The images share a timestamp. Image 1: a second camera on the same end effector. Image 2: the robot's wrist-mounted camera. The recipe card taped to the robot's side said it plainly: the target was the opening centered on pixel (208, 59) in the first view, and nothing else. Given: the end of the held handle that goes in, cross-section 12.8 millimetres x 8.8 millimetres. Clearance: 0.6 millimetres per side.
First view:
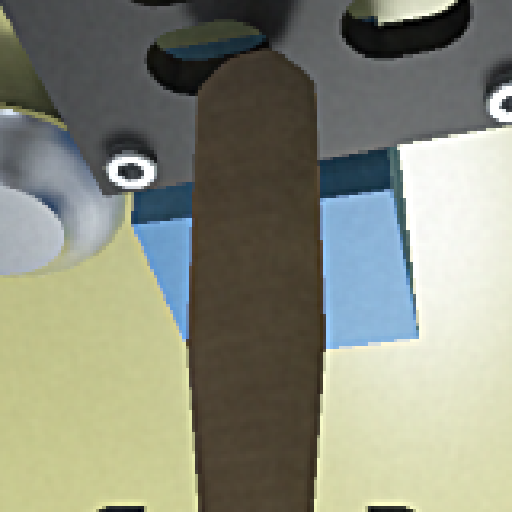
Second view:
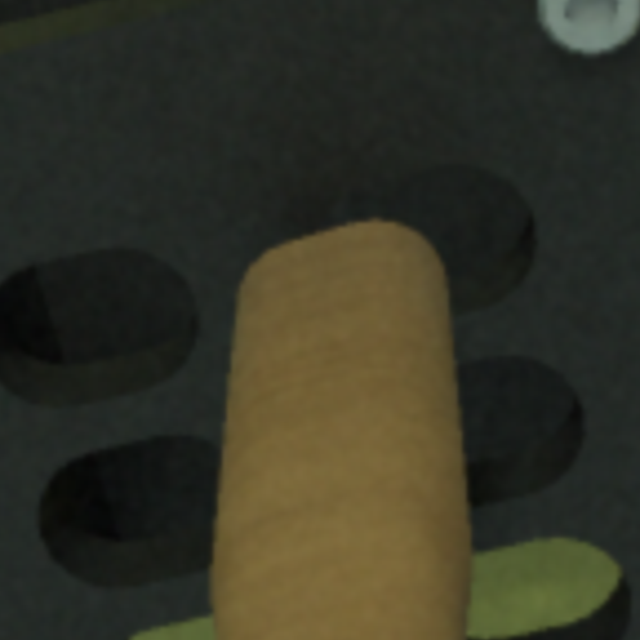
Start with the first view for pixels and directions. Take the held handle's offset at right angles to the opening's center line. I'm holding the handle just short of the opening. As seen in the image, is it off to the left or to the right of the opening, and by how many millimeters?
To the right, 5.1 mm

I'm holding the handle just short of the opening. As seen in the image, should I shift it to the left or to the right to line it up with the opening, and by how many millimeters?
To the left, 5.1 mm

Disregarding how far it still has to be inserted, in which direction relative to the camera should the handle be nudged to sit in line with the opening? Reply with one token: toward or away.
away

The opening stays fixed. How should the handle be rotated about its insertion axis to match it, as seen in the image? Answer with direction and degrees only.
clockwise 3 degrees

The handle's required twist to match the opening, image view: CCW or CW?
CW
